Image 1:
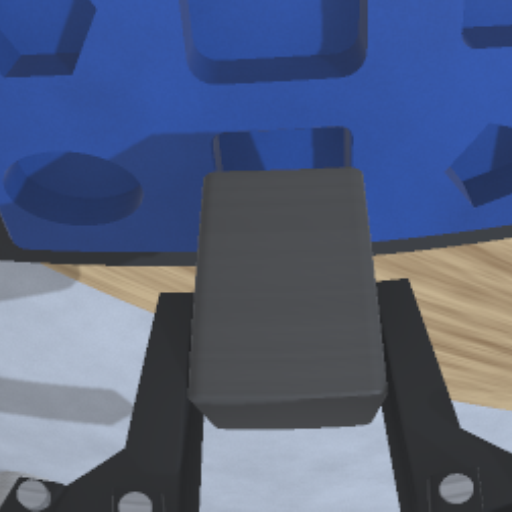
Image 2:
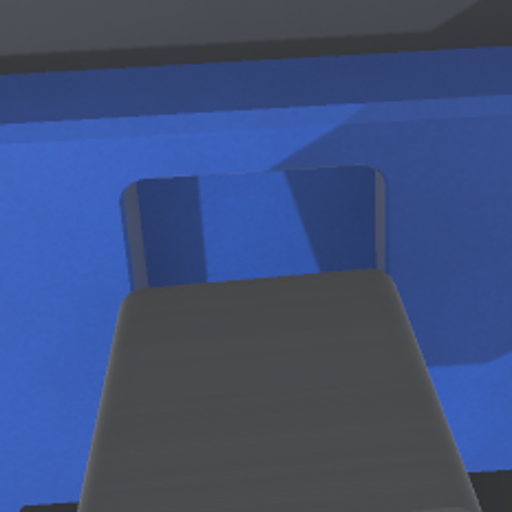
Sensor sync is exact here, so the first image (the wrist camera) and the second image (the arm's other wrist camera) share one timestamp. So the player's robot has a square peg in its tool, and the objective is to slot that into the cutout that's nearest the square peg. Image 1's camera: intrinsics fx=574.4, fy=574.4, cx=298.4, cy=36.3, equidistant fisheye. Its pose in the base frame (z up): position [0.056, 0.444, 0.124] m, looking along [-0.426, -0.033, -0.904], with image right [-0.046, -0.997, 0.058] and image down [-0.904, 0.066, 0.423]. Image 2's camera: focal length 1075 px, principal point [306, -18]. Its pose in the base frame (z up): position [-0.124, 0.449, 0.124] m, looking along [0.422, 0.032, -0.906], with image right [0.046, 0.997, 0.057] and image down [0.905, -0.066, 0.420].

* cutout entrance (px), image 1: [284, 184]
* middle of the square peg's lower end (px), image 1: [285, 210]
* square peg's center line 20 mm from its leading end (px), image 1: [287, 295]
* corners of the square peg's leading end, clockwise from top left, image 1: [204, 171], [360, 166], [352, 239], [224, 244]
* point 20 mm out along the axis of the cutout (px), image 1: [288, 243]
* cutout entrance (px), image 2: [260, 279]
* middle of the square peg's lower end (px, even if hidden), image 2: [265, 405]
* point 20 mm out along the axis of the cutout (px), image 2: [263, 401]
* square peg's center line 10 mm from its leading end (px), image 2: [269, 455]
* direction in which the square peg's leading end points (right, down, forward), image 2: [-0.08, -0.14, 0.99]
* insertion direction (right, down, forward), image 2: [-0.06, -0.42, 0.91]
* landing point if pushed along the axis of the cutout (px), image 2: [263, 313]
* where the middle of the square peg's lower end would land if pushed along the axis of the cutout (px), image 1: [283, 166]
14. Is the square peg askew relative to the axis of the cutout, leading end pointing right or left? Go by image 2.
left
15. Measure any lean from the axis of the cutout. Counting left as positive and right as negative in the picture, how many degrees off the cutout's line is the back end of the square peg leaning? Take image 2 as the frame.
-2°
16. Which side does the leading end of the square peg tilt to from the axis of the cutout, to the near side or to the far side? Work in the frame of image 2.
far side
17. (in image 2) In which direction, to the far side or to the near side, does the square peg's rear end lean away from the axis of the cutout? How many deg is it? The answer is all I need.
near side, 16°
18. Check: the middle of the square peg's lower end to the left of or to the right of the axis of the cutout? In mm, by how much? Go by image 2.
0 mm
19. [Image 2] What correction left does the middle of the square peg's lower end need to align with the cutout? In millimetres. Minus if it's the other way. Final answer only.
0
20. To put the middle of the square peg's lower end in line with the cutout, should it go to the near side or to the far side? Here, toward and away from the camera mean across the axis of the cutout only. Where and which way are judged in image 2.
near side
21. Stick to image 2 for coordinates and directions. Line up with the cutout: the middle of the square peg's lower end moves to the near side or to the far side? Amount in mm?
near side, 6 mm
